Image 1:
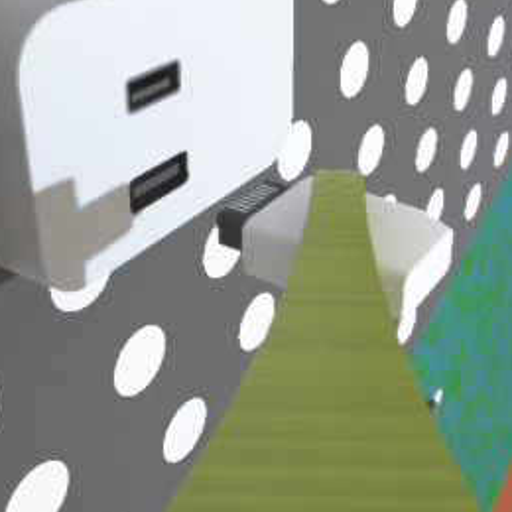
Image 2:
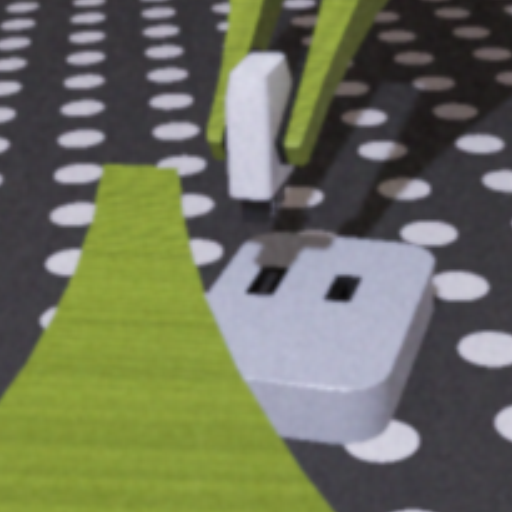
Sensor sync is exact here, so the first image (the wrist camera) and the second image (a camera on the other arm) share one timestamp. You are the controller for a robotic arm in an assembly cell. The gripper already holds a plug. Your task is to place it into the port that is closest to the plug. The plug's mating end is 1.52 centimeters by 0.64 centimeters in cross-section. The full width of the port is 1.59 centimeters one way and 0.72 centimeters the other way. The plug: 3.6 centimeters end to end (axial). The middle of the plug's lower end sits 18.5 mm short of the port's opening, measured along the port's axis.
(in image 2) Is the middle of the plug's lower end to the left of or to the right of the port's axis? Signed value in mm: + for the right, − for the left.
-0.3
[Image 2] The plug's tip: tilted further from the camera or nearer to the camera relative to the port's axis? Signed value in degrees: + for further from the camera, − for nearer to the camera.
0.0
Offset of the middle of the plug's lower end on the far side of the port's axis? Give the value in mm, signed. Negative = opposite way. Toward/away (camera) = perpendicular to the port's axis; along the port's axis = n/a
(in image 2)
+0.1
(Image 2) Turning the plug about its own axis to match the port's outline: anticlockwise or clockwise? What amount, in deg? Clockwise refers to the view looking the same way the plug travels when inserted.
0.0°
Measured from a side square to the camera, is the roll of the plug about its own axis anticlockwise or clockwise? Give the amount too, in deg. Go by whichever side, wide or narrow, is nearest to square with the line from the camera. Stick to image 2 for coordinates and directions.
17.5° clockwise
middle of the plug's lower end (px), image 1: (243, 210)
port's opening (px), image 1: (160, 181)
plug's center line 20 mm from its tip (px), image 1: (342, 243)
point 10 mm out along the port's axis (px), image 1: (204, 196)
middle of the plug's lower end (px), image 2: (263, 210)
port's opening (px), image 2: (267, 280)
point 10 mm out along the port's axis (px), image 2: (266, 243)
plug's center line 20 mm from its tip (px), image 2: (260, 130)
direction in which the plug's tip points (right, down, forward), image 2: [0.05, 0.91, 0.42]
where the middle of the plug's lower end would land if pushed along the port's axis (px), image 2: (266, 280)
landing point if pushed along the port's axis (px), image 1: (160, 183)
